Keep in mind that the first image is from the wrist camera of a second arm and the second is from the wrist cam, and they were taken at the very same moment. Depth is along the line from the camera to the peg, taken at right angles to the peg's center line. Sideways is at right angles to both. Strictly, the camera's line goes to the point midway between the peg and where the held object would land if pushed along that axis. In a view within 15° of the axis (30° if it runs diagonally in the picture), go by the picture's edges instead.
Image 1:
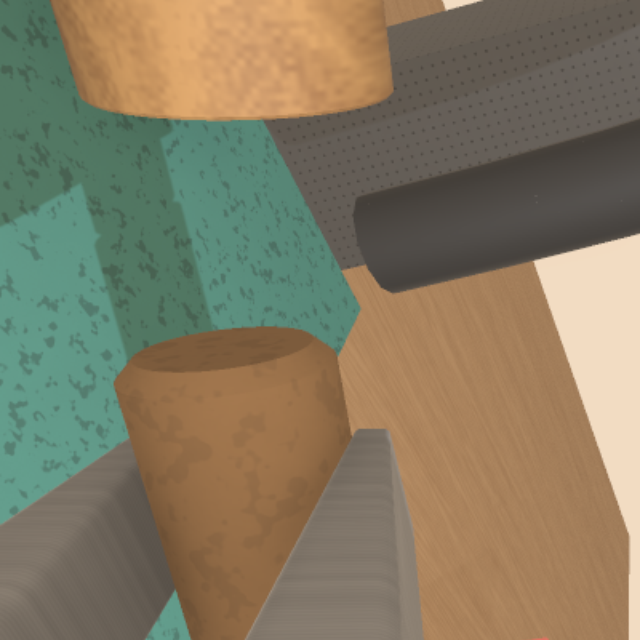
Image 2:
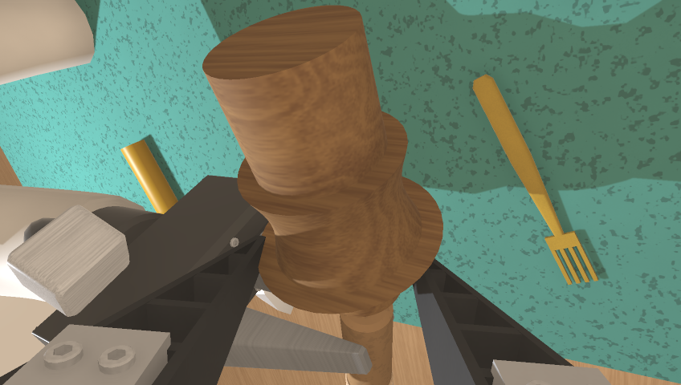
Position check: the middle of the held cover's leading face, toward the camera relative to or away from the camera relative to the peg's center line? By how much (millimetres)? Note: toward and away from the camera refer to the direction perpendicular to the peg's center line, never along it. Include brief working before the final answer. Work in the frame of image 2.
Image 2: leading end at (363, 282), peg at (365, 305)
Image 1: leading end at (246, 91), peg at (225, 347)
Let g be the gap along the axis, d the offset away from image 2's camera, and s the offset to the right in image 2
s ≈ -0.3 mm
In image 2 it looks 7.4 mm out along the axis: 0.55 g + 0.83 d = 7.4
In image 1 it looks 22.9 mm out along the axis: 0.97 g + 0.23 s = 22.9
Solving: g = 23.7 mm, d = -6.8 mm
So: 6.8 mm toward
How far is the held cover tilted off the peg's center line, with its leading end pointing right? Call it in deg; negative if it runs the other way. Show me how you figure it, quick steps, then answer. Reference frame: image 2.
Leading end at (363, 282)
50 mm back along its center line: (324, 166)
If it were straight, that would be at (357, 164)
The difference has a component of 33.4 px left
At about 3.86 px/mm, that's 33.4 / 3.86 = 8.7 mm
Its rear end leans asin(8.7 / 50) = 10° that way, so its leading end points right
So: 10
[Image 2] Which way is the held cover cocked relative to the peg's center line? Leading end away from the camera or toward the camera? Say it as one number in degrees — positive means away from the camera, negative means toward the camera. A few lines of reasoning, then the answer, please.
If it were straight, the held cover would be seen about 36° from end-on
It's seen about 38° from end-on
Its rear end leans 38 - 36 = 2° away from the camera, so its leading end points toward the camera
So: -2
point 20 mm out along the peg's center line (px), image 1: (175, 136)
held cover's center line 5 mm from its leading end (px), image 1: (233, 31)
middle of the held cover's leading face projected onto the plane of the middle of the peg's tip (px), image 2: (365, 320)
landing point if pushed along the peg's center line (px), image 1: (295, 338)
